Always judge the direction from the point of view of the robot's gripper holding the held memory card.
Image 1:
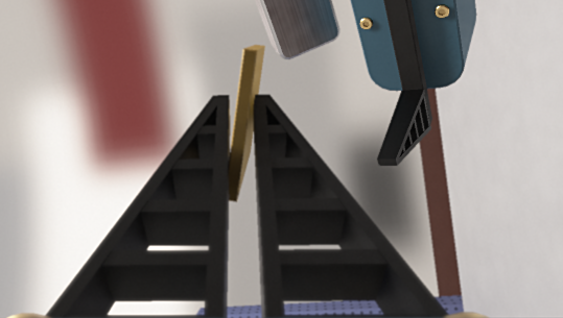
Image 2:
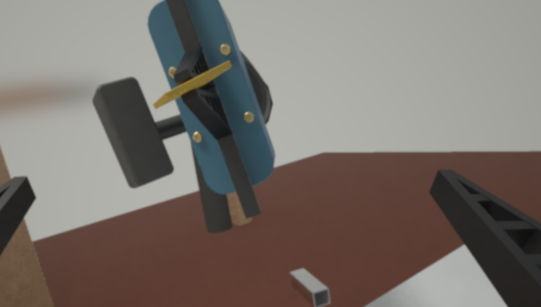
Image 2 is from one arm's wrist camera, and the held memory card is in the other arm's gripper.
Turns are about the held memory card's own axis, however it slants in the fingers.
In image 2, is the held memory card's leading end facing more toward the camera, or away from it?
toward
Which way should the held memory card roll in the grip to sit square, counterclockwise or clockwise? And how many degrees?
counterclockwise, 8 degrees
